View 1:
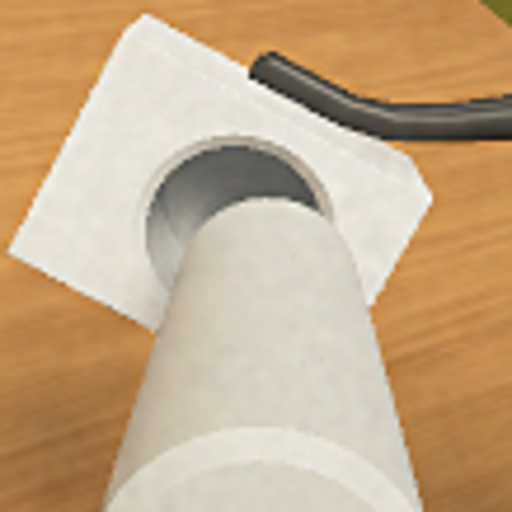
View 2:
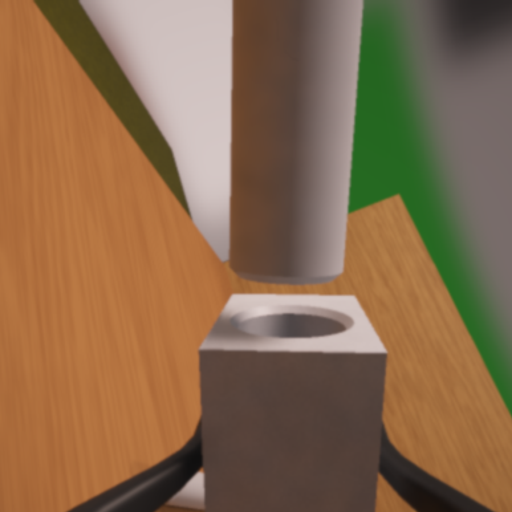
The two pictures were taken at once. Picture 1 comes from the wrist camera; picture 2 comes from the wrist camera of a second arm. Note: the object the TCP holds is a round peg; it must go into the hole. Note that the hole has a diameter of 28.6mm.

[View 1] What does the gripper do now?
Tilt the round peg's tail end 2 degrees toward the bottom of the picture, pivoting on its tip. Shift the round peg 5.5 mm left and 4.9 mm toward the top of the picture. Then slide it straight in.
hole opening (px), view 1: (234, 236)
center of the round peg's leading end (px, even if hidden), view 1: (268, 285)
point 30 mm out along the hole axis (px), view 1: (228, 279)
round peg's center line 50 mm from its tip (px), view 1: (266, 366)
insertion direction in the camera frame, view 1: [0.06, -0.18, 0.98]
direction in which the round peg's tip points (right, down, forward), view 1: [0.06, -0.15, 0.99]
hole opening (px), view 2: (291, 319)
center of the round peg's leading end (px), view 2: (285, 276)
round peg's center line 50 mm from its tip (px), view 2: (295, 44)
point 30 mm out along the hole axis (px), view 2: (293, 202)
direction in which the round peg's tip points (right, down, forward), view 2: [-0.04, 0.97, 0.25]
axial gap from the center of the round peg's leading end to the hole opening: 12.8 mm
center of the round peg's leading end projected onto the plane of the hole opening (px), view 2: (284, 327)
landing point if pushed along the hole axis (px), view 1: (268, 267)
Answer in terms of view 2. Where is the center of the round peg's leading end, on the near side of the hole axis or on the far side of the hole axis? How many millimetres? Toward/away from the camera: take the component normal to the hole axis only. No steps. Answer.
near side, 7.1 mm
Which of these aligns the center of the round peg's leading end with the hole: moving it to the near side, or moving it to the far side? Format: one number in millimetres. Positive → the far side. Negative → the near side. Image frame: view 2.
7.1
